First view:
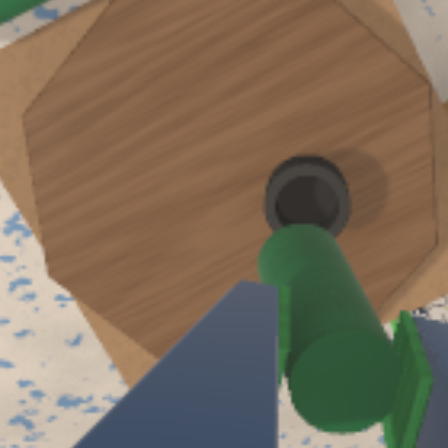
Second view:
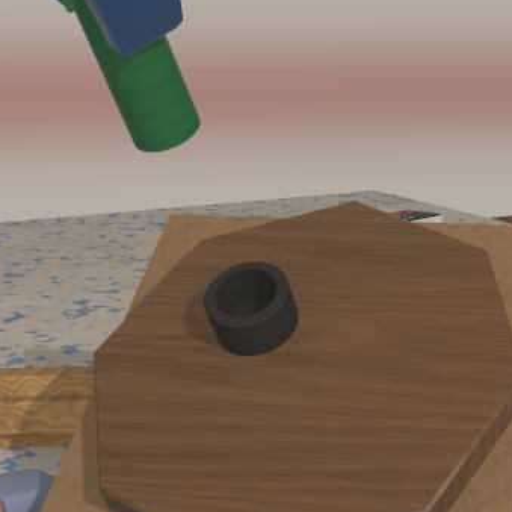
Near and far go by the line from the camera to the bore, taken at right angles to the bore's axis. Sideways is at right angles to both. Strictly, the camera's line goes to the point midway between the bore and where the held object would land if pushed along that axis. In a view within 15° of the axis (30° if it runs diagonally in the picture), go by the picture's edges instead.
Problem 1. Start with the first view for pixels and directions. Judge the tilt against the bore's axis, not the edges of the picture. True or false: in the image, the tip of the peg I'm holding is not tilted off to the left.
False
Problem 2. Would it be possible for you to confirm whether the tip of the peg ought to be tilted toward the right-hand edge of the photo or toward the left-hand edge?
It ought to be tilted toward the right-hand edge.
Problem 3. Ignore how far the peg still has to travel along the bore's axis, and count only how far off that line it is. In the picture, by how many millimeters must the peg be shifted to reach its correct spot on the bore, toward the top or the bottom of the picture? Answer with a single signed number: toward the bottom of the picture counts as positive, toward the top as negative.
+6.6 mm
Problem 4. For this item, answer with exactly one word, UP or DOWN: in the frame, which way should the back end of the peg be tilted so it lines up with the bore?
UP
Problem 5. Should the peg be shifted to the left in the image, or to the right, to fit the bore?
It should be shifted to the right.
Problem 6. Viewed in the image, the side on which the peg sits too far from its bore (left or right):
Left
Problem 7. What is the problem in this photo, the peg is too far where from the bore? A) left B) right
A
